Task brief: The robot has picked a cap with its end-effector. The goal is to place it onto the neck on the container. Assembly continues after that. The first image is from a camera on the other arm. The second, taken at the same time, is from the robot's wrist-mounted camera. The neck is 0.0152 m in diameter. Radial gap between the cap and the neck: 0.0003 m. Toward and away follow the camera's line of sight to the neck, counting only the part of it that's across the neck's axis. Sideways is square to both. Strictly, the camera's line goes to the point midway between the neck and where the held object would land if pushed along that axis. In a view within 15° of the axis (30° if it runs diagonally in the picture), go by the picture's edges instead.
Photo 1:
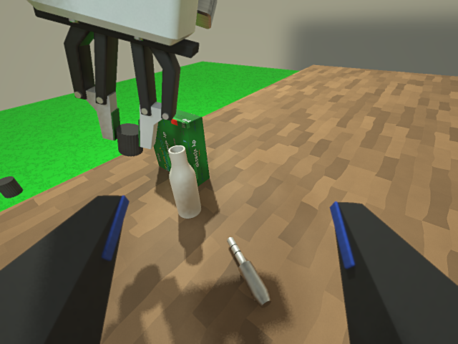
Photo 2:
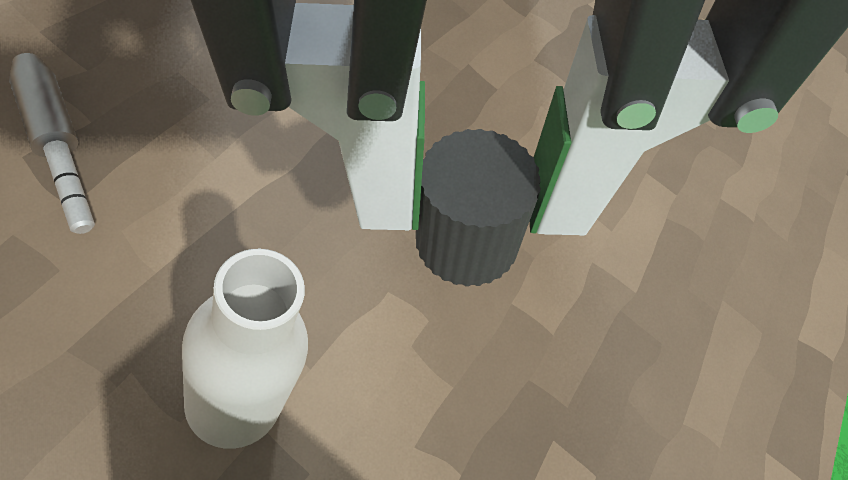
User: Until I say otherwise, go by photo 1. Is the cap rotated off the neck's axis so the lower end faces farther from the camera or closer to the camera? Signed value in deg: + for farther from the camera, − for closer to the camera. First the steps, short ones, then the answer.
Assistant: If it were straight, the cap would be seen about 64° from end-on
It's seen about 55° from end-on
Its top leans 64 - 55 = 9° closer to the camera, so its lower end points farther from the camera
Final answer: 9
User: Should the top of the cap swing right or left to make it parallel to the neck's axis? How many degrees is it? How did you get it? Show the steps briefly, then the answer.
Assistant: Lower end at (130, 149)
20 mm back along its center line: (129, 129)
If it were straight, that would be at (123, 128)
The difference has a component of 6.3 px right
At about 1.33 px/mm, that's 6.3 / 1.33 = 4.7 mm
Its top leans asin(4.7 / 20) = 14° that way, so its lower end points left
Final answer: 14° left
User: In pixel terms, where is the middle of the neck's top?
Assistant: (176, 149)
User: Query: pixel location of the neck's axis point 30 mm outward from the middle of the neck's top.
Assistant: (169, 117)
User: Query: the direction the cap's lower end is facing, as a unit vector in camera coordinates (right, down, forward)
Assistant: [-0.23, 0.77, 0.60]
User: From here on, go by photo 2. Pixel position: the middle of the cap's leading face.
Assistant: (467, 239)
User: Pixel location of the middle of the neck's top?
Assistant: (260, 287)
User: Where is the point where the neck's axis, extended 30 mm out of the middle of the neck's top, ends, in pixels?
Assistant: (282, 194)
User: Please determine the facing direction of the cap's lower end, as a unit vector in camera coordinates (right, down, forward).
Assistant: [-0.05, 0.51, 0.86]
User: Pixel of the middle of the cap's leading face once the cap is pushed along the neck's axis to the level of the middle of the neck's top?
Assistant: (454, 256)
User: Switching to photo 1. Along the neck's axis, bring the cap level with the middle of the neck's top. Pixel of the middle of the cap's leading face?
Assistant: (133, 156)
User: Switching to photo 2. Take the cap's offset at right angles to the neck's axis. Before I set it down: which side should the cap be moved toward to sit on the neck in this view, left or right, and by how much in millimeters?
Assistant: Left, 28.3 millimeters
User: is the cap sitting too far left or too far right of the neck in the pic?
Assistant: too far right
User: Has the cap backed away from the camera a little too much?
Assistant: Yes
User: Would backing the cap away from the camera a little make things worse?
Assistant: Yes
